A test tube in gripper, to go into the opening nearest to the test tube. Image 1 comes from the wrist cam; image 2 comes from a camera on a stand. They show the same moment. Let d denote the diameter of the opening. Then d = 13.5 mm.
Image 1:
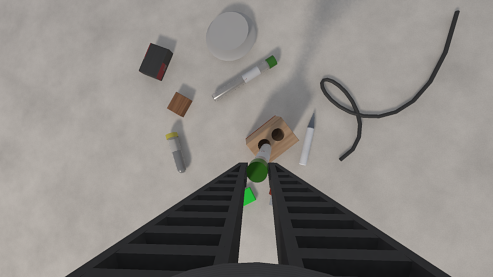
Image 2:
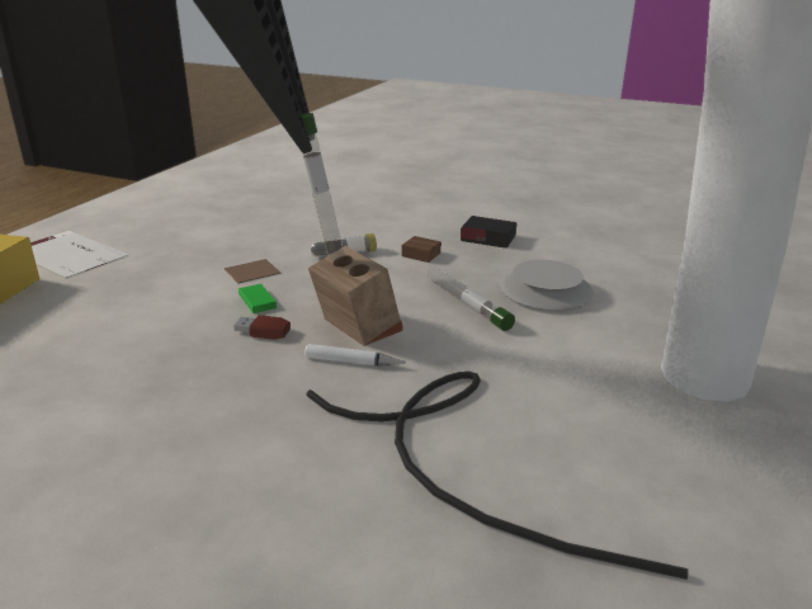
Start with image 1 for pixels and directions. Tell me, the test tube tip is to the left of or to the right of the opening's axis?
Right

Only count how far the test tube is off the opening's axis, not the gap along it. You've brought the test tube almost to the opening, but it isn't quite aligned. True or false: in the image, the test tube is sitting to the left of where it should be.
False

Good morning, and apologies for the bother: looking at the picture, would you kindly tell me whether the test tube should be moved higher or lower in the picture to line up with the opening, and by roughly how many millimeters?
Higher, by 3 mm

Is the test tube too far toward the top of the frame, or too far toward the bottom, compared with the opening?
Too far toward the bottom

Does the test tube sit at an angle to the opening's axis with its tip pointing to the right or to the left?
Right
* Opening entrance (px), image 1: [264, 145]
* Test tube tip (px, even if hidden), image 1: [266, 148]
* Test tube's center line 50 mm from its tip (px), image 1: [262, 158]
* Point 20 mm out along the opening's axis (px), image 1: [266, 148]
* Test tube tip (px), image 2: [336, 256]
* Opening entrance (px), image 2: [343, 261]
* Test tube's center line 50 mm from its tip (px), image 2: [318, 182]
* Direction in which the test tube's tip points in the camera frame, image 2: [0.17, 0.87, 0.46]
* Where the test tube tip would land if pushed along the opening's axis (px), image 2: [338, 263]
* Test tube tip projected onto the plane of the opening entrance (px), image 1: [265, 148]

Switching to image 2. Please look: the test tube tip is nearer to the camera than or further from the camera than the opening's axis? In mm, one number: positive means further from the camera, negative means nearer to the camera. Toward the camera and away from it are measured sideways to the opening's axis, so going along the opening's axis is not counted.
-1

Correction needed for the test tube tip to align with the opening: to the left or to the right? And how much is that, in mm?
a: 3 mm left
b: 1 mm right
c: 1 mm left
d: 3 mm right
d
